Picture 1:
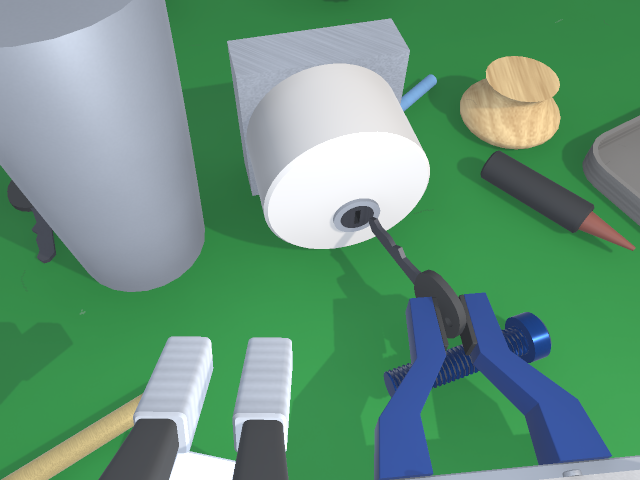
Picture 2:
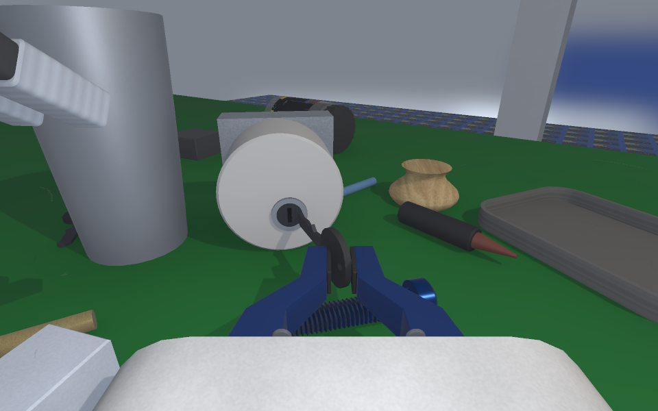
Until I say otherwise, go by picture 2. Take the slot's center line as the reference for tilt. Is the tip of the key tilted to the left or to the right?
The tip is tilted to the left.
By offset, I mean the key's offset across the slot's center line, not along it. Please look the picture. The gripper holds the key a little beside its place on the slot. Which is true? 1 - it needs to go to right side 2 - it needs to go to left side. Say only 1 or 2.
2
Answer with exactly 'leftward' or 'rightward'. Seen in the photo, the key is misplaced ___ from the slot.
rightward
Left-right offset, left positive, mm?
-5 mm
